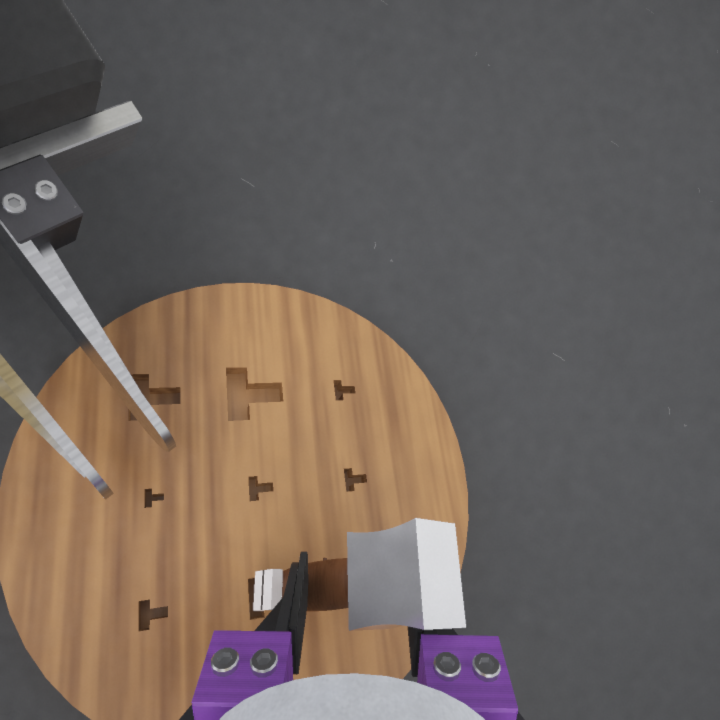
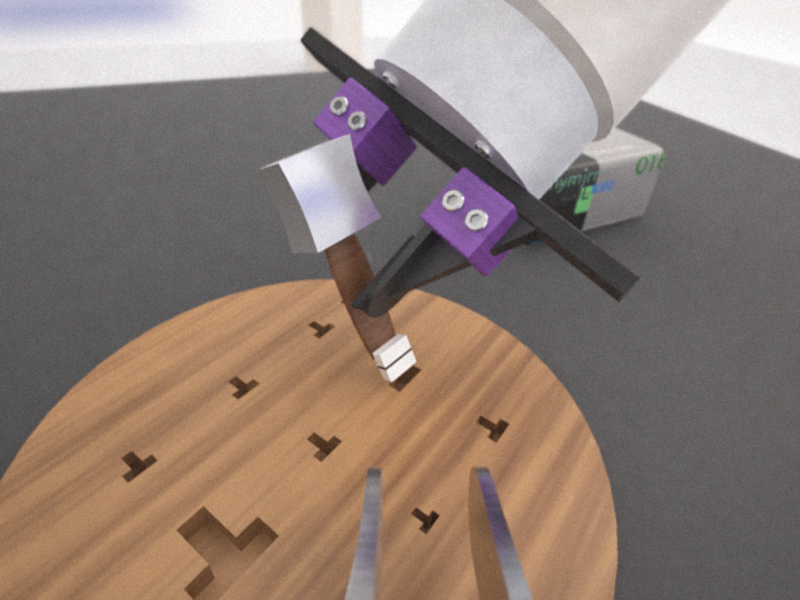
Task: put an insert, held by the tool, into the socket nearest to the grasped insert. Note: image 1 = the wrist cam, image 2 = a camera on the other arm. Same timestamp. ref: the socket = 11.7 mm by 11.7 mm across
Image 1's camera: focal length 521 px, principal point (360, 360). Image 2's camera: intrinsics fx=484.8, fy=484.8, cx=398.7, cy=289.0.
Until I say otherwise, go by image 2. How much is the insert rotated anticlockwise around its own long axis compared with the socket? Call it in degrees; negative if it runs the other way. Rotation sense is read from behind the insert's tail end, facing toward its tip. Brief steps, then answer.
Across its tip, its midline runs from (381, 378) to (404, 359)
Matched to the socket, that would run from (382, 378) to (402, 359)
So it's rolled about 8° clockwise
Final answer: -8
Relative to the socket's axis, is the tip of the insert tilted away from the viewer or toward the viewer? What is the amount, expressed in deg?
15° toward
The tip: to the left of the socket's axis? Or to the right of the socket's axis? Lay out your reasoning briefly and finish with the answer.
Tip at (393, 368), socket at (395, 371)
Gap along the axis ≈ 2.5 mm
Pushed straight in, it lands at (392, 374)
Its miss has a component of 2.9 px to the left
Scale that way ≈ 3.16 px/mm
Offset = 2.9 / 3.16 = 0.9 mm
Final answer: Left
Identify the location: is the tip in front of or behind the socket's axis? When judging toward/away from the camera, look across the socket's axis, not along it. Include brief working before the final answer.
Tip at (393, 368), socket at (395, 371)
Gap along the axis ≈ 2.5 mm
Pushed straight in, it lands at (392, 374)
Its miss has a component of 2.9 px toward the viewer
Scale that way ≈ 2.33 px/mm
Offset = 2.9 / 2.33 = 1.2 mm
Final answer: In front
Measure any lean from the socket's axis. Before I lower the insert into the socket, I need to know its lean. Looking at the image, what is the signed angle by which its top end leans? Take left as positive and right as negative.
22°
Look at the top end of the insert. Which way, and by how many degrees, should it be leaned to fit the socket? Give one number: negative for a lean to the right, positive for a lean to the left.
-22°
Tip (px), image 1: (268, 590)
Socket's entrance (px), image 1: (267, 595)
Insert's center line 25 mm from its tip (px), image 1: (318, 585)
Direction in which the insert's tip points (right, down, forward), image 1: [-0.68, 0.35, 0.65]
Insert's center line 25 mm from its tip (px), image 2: (363, 299)
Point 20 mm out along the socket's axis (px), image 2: (397, 324)
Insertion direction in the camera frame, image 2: [-0.03, 0.80, 0.60]
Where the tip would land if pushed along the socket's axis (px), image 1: (267, 590)
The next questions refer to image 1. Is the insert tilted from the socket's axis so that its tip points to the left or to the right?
Left
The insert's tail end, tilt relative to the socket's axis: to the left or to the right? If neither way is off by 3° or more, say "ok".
Right
